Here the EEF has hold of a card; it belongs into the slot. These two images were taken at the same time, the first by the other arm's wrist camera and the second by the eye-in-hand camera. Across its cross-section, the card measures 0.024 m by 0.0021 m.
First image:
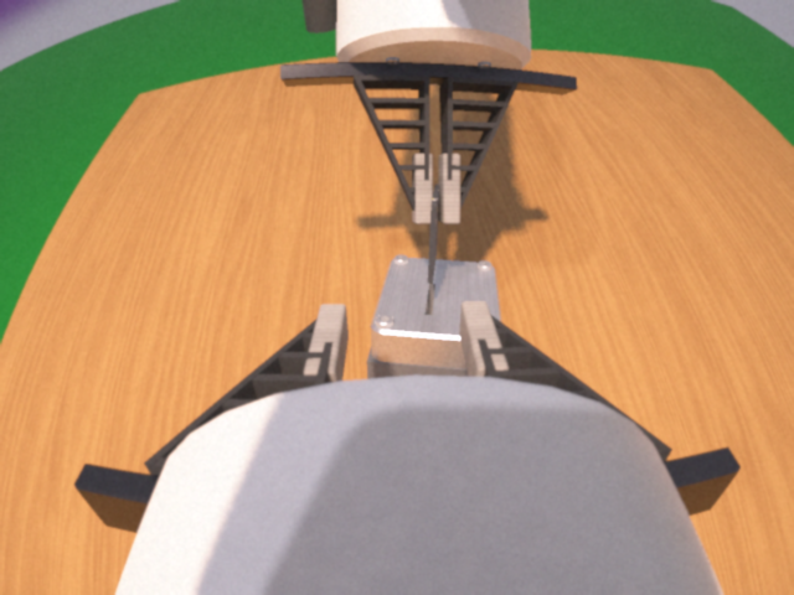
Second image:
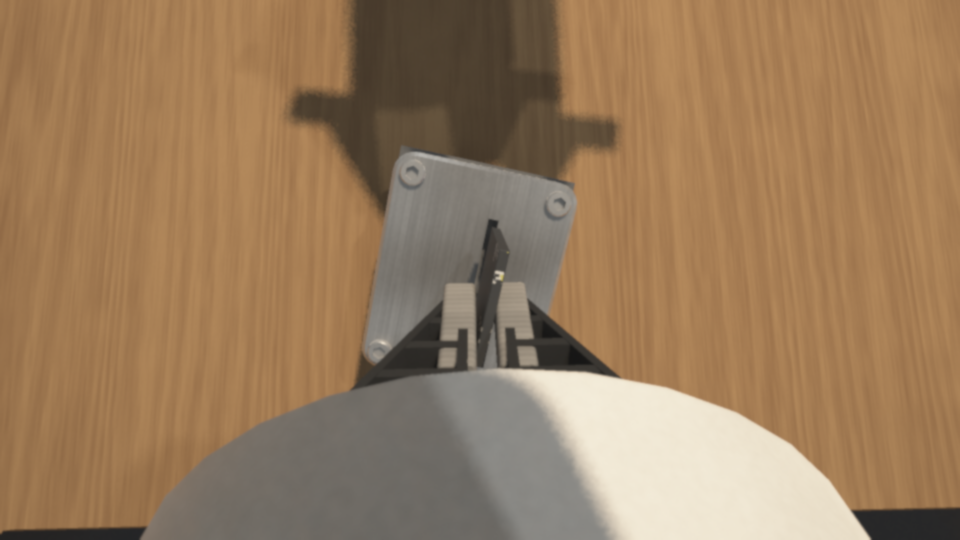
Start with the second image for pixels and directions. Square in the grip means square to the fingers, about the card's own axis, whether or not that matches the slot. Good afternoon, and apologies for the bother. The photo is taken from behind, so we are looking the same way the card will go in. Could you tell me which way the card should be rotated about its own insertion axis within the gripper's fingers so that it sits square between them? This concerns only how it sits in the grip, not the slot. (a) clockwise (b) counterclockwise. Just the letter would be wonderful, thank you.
b

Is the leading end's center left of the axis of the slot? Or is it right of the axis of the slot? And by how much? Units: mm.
0 mm

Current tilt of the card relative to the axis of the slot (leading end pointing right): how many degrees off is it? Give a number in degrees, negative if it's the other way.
0.0
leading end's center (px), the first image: [432, 268]
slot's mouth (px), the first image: [430, 298]
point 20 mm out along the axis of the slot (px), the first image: [432, 255]
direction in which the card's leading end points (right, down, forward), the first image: [-0.01, 0.86, 0.52]
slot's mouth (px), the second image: [484, 262]
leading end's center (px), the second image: [485, 273]
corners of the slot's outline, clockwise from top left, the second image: [488, 218], [498, 220], [480, 305], [470, 303]
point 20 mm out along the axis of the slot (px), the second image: [486, 279]
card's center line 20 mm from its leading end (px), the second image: [488, 294]
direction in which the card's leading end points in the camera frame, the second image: [-0.02, -0.21, 0.98]
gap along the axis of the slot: 14 mm
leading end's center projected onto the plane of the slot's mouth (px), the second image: [484, 262]
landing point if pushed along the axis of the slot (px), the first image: [430, 298]
